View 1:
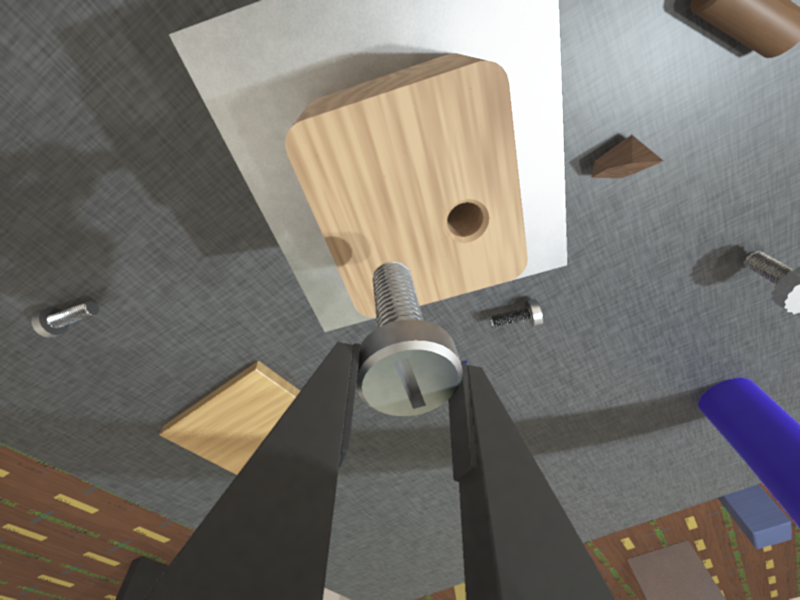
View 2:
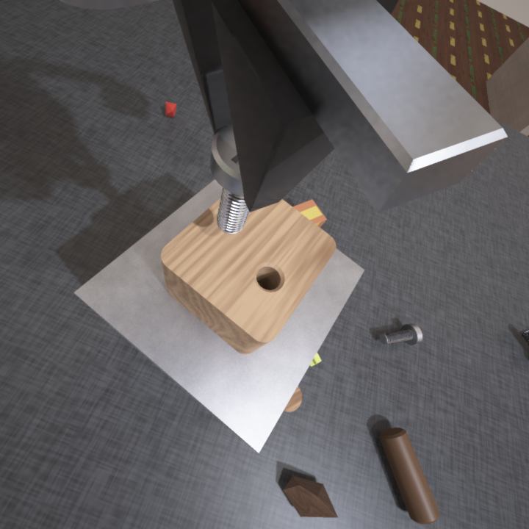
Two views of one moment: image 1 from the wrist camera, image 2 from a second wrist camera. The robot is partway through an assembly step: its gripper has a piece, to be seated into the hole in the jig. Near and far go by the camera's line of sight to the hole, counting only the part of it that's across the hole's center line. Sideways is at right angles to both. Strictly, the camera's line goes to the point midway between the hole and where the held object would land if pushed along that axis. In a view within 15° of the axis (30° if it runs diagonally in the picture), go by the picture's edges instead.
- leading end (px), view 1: (391, 277)
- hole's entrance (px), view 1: (466, 221)
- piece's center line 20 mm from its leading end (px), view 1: (399, 319)
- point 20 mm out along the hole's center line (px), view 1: (481, 249)
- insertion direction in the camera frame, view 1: [-0.08, -0.57, 0.82]
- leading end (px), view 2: (230, 222)
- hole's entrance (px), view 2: (269, 276)
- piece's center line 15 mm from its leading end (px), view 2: (236, 202)
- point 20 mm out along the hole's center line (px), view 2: (282, 259)
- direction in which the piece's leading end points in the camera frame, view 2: [-0.24, 0.39, 0.89]
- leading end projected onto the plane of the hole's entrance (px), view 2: (224, 243)
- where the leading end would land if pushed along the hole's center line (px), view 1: (388, 248)

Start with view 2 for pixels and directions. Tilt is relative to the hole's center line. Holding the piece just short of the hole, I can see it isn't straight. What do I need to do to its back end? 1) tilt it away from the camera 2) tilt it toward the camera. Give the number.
1

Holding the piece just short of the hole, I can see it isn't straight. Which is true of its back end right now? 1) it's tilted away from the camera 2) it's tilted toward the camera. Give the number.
2

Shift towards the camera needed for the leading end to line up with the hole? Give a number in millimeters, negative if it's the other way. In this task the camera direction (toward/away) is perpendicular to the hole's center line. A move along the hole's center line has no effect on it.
6

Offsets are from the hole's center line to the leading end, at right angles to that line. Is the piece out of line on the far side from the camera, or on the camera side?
On the far side from the camera, 6 mm.
